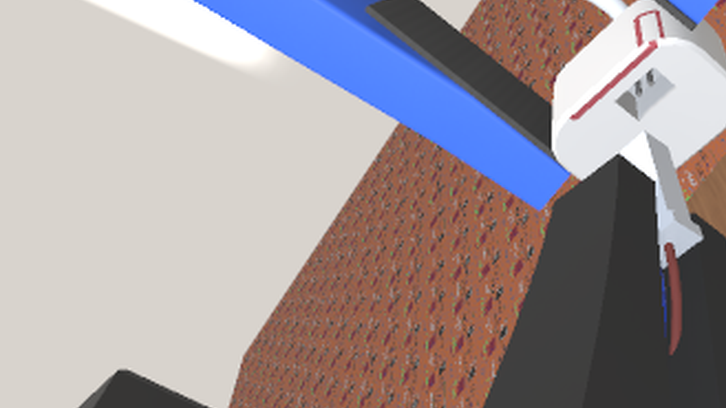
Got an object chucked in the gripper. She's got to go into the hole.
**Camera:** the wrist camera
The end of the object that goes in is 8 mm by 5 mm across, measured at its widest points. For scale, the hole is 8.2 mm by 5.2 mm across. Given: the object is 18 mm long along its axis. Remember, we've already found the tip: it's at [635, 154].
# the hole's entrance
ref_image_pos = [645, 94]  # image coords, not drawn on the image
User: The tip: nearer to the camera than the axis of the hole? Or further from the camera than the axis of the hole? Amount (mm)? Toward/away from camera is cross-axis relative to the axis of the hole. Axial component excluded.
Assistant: Further, 4.1 mm
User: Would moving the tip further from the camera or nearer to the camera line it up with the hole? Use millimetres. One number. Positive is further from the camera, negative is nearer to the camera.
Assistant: -4.1
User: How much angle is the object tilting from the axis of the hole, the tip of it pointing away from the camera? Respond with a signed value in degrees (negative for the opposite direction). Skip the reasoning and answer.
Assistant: -8
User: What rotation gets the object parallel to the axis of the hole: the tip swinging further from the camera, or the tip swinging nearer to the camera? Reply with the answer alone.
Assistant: Further
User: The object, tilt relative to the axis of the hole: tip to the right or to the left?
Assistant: Left
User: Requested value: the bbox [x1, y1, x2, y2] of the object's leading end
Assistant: [604, 129, 667, 178]
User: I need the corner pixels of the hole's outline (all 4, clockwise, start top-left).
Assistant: [614, 101], [653, 66], [677, 87], [638, 121]
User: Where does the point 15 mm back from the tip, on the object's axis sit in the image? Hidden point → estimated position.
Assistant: [656, 231]
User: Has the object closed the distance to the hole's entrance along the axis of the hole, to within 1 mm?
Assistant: No
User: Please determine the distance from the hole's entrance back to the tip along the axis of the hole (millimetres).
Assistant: 9.4 mm
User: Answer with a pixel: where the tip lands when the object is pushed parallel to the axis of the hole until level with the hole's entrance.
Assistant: [632, 119]
